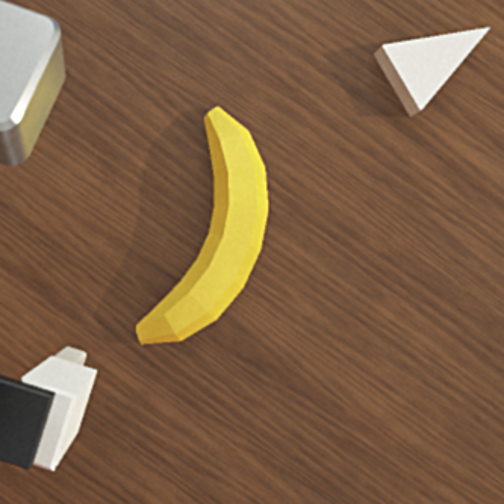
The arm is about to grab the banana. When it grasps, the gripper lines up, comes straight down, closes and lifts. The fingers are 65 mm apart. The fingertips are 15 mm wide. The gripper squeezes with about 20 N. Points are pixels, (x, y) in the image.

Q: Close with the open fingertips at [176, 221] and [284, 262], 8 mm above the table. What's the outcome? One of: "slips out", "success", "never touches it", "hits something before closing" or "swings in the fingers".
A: success
